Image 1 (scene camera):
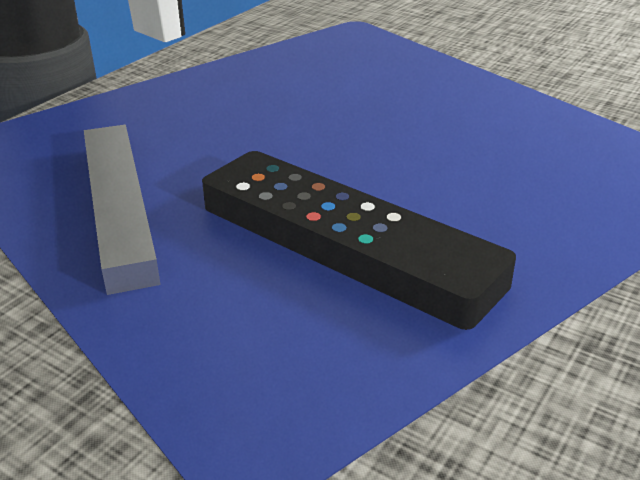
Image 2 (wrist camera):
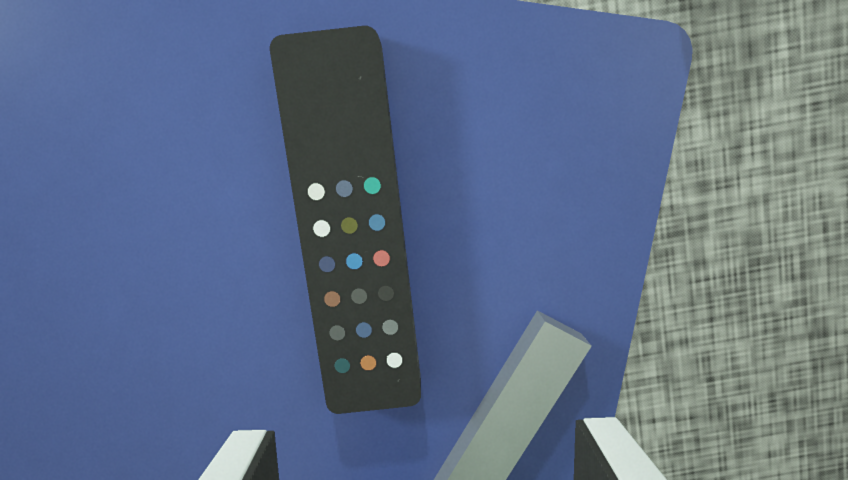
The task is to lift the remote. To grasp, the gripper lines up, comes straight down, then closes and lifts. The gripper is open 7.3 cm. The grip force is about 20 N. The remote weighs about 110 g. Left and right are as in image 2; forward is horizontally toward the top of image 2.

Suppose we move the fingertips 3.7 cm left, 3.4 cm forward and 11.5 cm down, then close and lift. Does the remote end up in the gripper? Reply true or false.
true

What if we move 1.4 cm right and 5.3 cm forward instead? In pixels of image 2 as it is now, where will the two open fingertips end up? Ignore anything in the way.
(326, 258) and (646, 247)

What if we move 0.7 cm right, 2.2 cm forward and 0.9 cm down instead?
(312, 367) and (597, 357)

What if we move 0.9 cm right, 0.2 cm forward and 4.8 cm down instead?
(342, 370) and (556, 363)

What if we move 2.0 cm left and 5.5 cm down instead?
(262, 368) and (469, 360)

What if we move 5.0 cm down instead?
(317, 374) and (529, 366)

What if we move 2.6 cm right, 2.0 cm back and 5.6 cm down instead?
(393, 417) and (594, 410)
